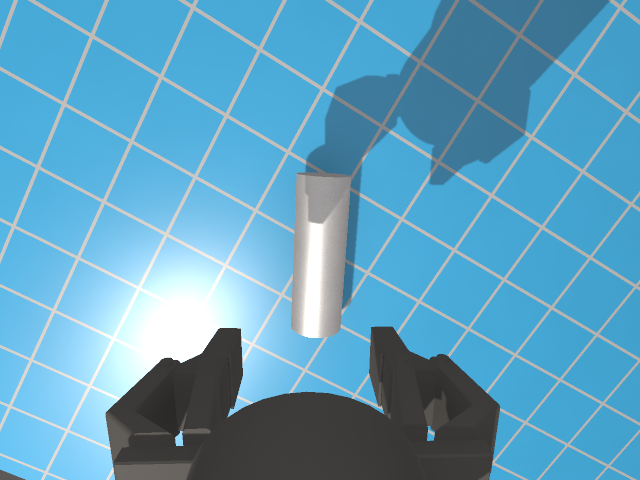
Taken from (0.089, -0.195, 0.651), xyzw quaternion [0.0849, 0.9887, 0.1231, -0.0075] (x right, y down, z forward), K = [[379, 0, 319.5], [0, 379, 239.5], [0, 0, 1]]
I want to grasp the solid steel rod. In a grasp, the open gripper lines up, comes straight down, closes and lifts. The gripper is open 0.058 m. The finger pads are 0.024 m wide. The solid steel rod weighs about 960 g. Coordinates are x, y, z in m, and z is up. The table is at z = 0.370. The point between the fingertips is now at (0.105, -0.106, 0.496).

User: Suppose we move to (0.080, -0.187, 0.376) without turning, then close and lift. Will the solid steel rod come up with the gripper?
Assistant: No

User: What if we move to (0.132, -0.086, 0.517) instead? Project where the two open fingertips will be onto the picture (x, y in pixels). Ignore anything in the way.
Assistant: (178, 433) and (320, 430)

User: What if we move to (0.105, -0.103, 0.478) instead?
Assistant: (249, 338) and (364, 336)
